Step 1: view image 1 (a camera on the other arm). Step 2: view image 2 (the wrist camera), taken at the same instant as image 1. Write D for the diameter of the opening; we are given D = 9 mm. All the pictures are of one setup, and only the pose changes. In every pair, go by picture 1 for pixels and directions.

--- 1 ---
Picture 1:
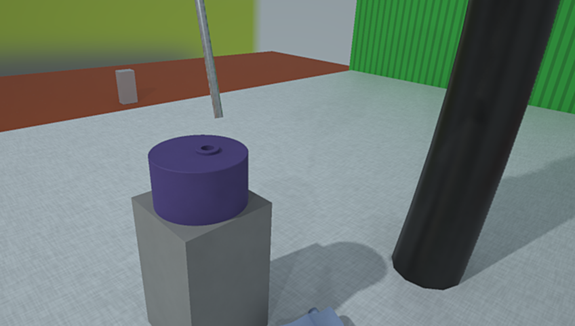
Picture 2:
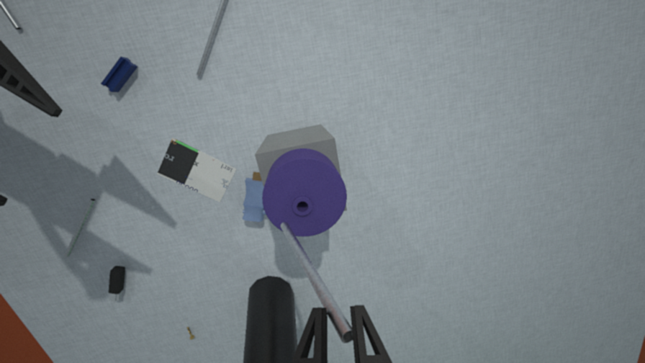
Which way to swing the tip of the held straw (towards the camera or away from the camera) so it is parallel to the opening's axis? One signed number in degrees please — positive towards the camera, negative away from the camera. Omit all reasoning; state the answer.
-13
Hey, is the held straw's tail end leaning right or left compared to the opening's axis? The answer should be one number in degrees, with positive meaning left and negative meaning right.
8
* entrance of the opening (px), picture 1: (207, 147)

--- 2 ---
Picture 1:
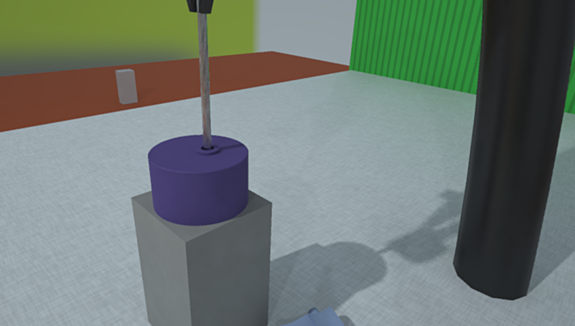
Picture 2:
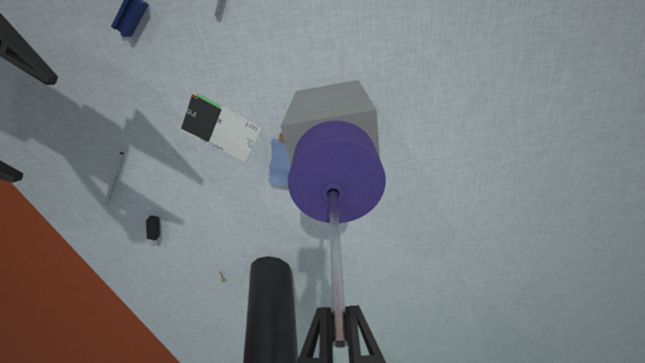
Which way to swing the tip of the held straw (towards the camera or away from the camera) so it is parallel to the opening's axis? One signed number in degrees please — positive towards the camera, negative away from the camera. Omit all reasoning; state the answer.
0
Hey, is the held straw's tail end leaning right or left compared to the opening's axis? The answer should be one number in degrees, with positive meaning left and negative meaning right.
0
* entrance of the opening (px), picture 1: (207, 147)

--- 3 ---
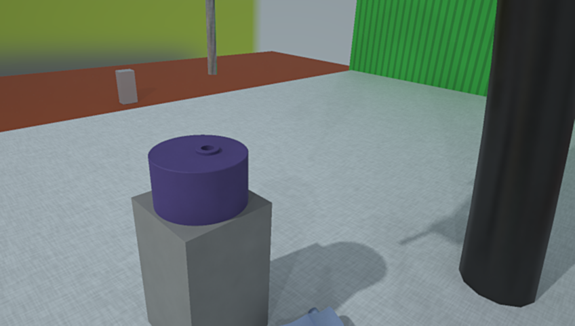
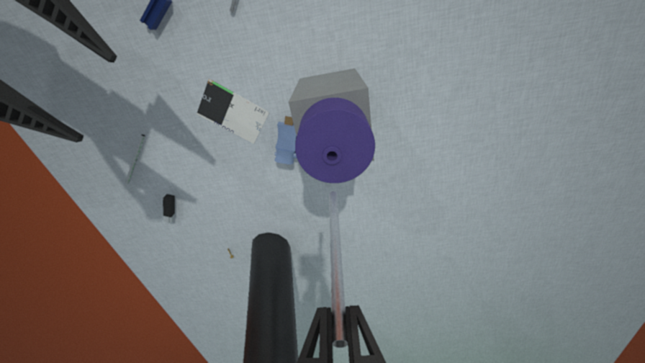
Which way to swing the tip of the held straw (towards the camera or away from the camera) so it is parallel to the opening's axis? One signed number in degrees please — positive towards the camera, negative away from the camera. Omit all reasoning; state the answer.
0
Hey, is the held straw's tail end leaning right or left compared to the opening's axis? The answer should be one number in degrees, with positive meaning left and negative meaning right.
0
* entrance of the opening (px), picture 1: (207, 147)

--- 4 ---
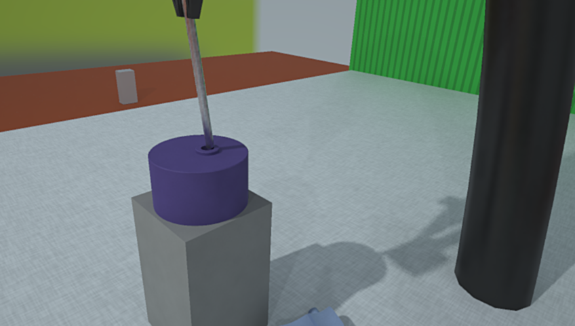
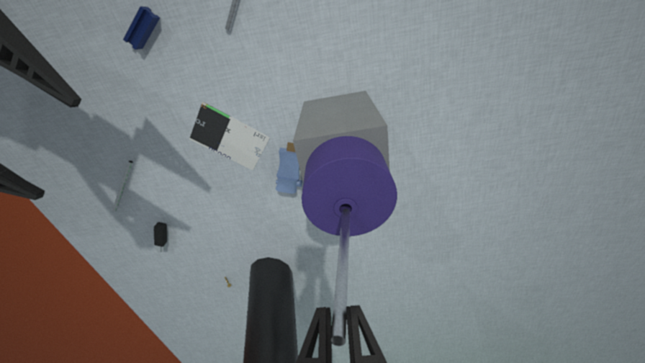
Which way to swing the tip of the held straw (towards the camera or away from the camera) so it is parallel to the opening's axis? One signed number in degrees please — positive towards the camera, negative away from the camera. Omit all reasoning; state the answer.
9
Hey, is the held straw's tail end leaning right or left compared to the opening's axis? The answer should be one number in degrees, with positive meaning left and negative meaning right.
6
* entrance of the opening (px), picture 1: (207, 147)

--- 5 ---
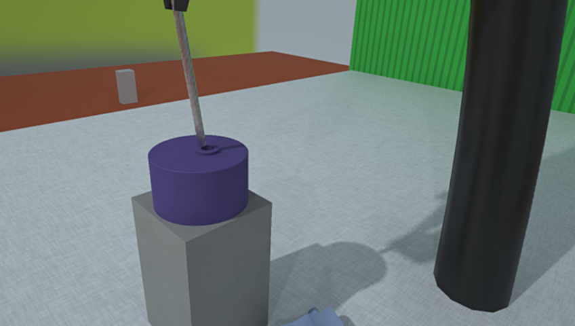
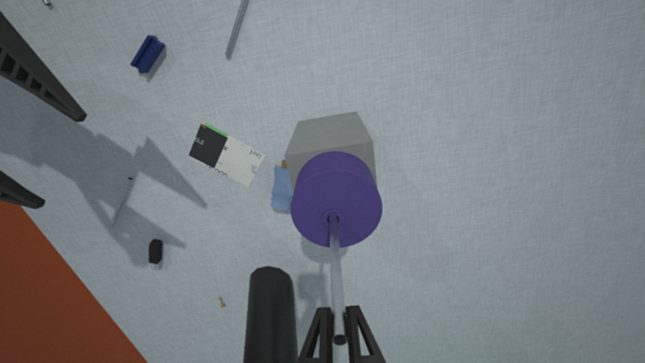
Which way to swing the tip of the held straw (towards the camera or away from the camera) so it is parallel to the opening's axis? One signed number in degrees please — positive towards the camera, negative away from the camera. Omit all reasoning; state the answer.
3
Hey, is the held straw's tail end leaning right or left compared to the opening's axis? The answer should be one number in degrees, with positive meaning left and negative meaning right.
7
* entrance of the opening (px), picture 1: (207, 147)
